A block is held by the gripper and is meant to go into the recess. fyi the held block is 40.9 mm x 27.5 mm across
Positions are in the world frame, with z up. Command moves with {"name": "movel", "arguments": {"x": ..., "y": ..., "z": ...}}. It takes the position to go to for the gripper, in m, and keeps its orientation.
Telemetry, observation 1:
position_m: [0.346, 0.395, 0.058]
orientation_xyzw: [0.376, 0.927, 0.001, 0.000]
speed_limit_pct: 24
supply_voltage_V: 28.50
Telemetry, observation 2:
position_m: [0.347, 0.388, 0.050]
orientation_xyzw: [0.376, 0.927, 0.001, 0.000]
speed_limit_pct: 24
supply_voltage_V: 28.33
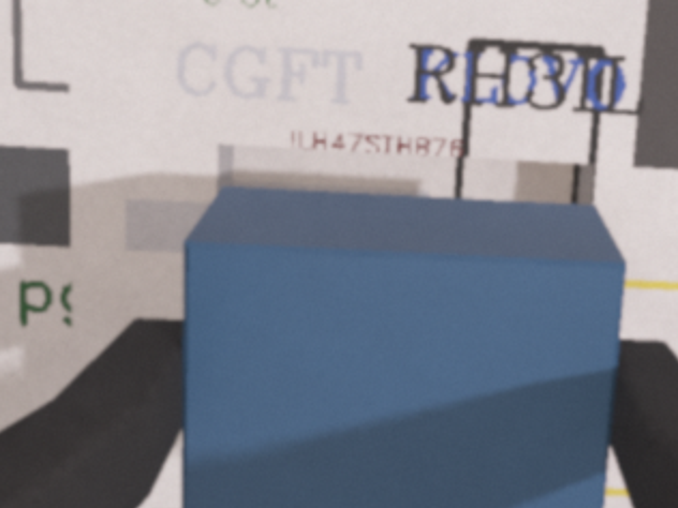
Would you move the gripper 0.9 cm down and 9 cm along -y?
{"name": "movel", "arguments": {"x": 0.347, "y": 0.298, "z": 0.041}}
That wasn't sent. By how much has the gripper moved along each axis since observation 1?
[0.001, -0.007, -0.008]
